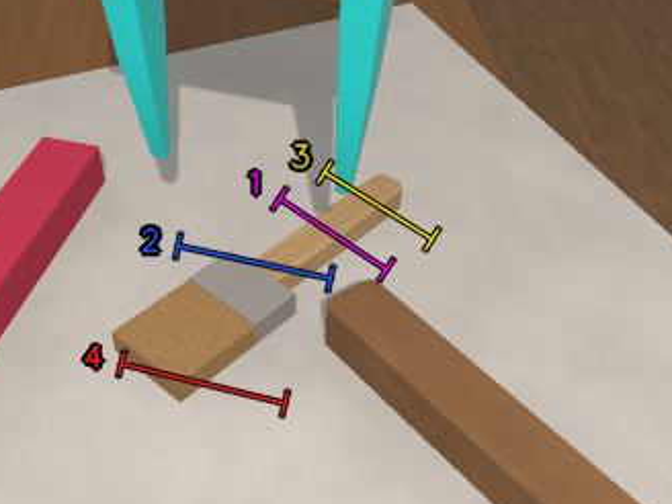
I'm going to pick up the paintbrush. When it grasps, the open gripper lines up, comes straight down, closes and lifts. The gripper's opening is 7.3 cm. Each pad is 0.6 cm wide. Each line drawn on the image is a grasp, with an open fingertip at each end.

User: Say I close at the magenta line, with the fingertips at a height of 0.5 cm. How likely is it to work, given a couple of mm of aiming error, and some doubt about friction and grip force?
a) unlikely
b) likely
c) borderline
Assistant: b
